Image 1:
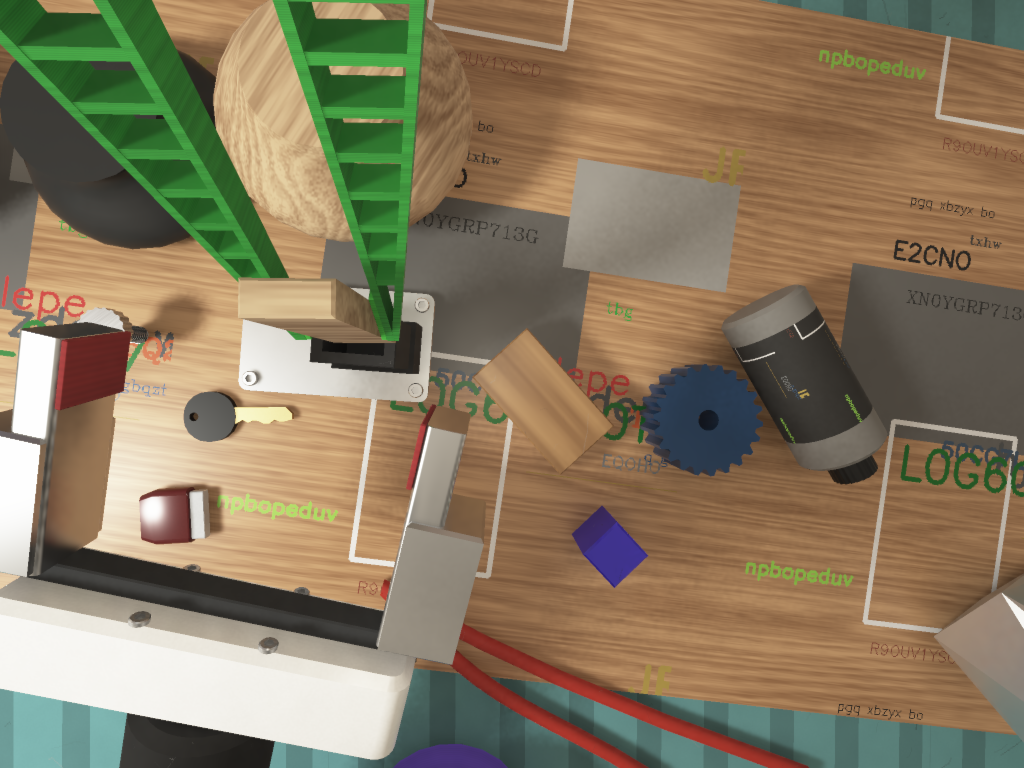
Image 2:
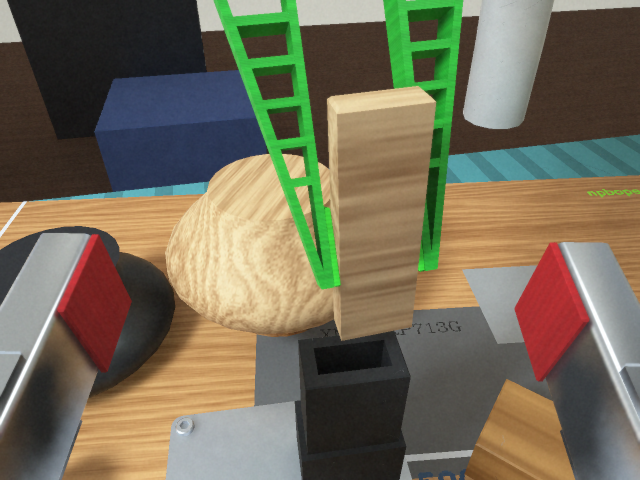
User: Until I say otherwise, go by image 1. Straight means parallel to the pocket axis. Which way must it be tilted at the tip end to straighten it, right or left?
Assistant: left

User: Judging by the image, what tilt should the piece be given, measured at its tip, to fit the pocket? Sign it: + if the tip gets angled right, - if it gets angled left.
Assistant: -2°

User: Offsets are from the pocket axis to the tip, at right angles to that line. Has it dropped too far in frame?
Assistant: No

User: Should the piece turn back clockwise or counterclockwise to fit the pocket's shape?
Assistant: clockwise

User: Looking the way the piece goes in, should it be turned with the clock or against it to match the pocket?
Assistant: With it

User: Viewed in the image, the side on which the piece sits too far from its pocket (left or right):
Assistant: Right

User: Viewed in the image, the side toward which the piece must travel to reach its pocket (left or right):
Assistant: Left
